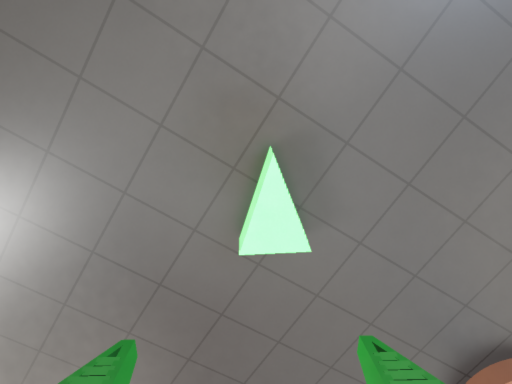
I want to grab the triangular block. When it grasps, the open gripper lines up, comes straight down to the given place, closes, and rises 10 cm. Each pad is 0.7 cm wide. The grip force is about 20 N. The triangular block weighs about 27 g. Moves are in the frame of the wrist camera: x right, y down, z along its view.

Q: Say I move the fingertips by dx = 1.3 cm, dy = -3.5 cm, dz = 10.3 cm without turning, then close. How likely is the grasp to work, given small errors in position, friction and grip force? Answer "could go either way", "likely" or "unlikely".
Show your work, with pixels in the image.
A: Open fingertips: (216, 214) and (330, 214)
Their height above the table: 1.0 cm
Way in: clear.
The fingers overlap it by 1.2 cm from their tips.
Width at the pads: 3.2 cm
Once gripped, the pads press on it about 20° from head-on.
Weight: about 27 g
Center of mass: (273, 215), 0.1 cm horizontally from the middle of where it's gripped
The pads can hold that.
Answer: likely
